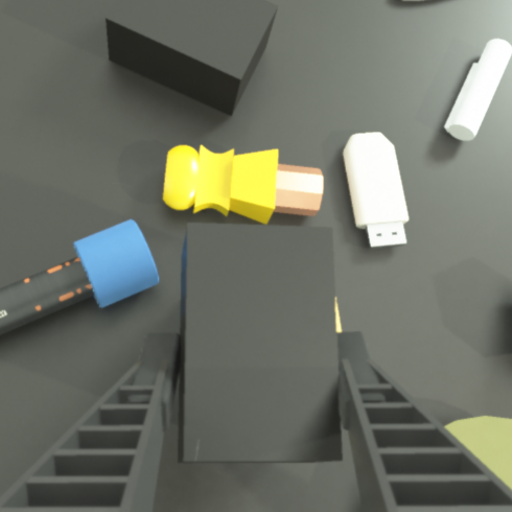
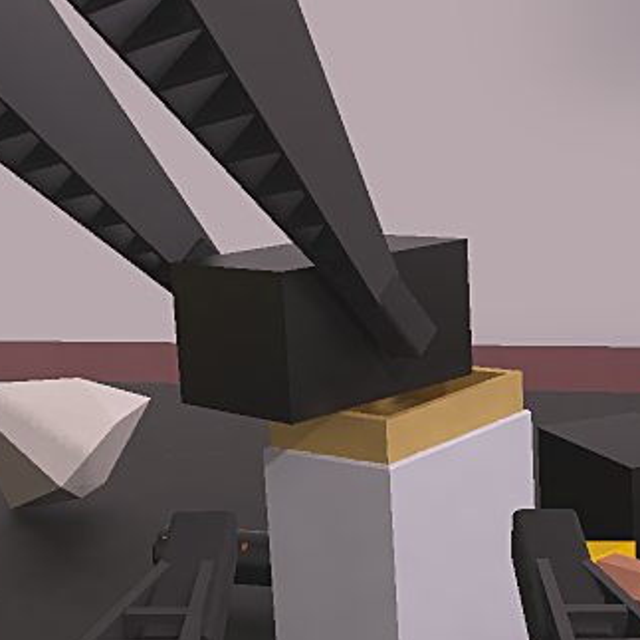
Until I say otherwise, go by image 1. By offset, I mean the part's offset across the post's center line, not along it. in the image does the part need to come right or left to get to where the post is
right
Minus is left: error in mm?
-10 mm
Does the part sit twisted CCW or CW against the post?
It sits twisted 7° CW.
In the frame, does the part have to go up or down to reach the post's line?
It has to go up in the frame.
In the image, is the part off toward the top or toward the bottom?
Bottom
